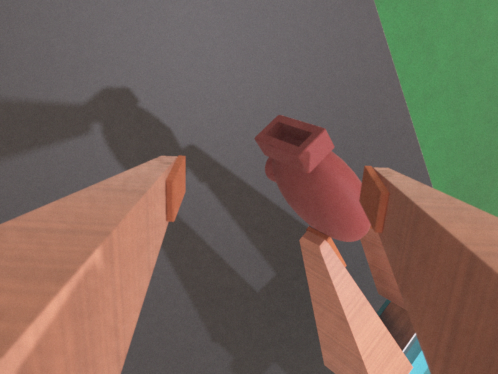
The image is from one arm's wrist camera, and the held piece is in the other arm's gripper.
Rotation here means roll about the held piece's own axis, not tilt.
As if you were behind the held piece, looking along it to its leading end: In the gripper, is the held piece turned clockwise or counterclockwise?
counterclockwise

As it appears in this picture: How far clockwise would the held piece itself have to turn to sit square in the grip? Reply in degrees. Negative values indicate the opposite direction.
-3.5

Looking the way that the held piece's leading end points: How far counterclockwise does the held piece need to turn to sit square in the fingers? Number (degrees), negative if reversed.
-3.5
